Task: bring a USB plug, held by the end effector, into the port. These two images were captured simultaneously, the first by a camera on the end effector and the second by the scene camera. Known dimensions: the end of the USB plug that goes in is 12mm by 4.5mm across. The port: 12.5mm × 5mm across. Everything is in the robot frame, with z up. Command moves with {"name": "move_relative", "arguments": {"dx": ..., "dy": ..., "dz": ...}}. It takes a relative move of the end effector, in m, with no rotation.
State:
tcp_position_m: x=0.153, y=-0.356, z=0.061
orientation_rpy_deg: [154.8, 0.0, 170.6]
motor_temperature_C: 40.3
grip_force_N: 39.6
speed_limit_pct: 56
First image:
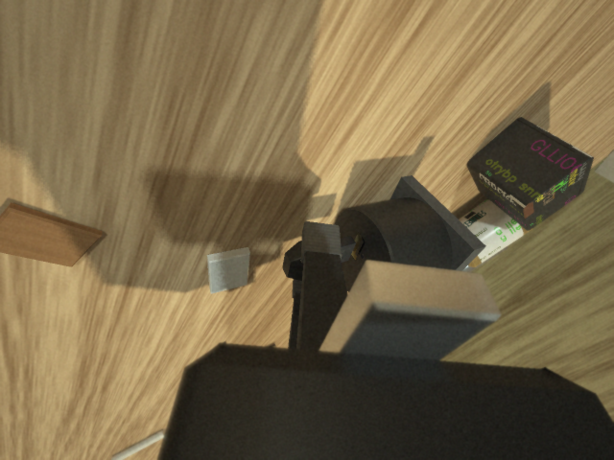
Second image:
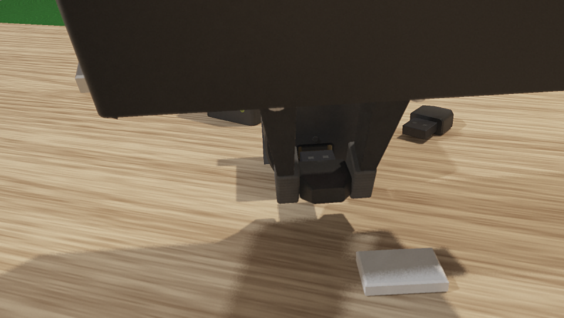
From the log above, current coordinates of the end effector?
x=0.153, y=-0.356, z=0.061
